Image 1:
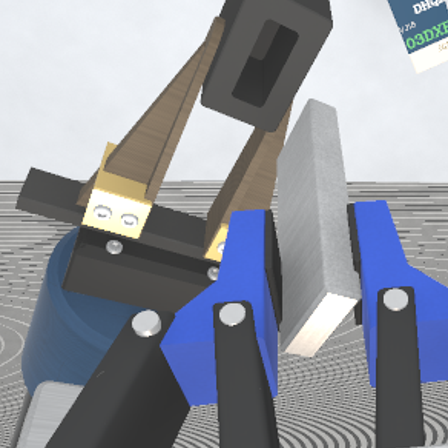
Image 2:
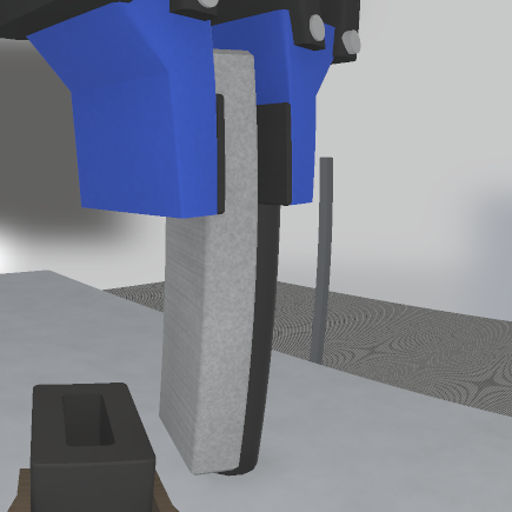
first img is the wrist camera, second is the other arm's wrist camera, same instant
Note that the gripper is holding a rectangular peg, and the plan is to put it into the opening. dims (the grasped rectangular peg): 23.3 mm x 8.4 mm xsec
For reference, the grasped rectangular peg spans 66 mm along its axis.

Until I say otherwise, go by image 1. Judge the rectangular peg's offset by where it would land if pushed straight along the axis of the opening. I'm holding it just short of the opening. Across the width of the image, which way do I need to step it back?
To the left.
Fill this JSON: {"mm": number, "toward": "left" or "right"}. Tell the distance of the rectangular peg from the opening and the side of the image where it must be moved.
{"mm": 10.2, "toward": "left"}
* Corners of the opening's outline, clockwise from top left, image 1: (267,17), (300,33), (261,109), (230,95)
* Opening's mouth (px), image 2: (86,417)
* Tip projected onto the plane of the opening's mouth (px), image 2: (195,443)
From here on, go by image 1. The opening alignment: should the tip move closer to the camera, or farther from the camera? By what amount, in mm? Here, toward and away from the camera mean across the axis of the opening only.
20.6 mm closer
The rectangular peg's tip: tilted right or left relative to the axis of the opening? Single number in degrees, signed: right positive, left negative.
0.0
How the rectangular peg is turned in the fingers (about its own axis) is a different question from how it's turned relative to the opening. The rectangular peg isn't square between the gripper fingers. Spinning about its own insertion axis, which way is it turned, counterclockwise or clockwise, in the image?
clockwise
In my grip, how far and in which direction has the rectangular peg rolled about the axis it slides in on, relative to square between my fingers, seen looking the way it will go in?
29.3° clockwise
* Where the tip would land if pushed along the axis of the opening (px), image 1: (305,133)
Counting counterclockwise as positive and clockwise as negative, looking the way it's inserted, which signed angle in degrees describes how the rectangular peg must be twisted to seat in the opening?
-1.8°
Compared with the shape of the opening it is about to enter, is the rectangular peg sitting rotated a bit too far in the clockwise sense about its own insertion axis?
No
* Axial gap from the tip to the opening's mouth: 0.1 mm
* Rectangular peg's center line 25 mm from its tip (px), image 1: (309,193)
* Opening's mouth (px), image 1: (264,66)
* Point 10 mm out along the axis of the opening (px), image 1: (264,87)
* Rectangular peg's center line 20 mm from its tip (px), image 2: (202,340)
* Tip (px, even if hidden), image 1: (305,133)
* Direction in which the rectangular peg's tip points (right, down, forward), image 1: [-0.12, -0.74, 0.66]
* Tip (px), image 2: (195,443)
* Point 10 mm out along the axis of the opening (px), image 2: (87,372)
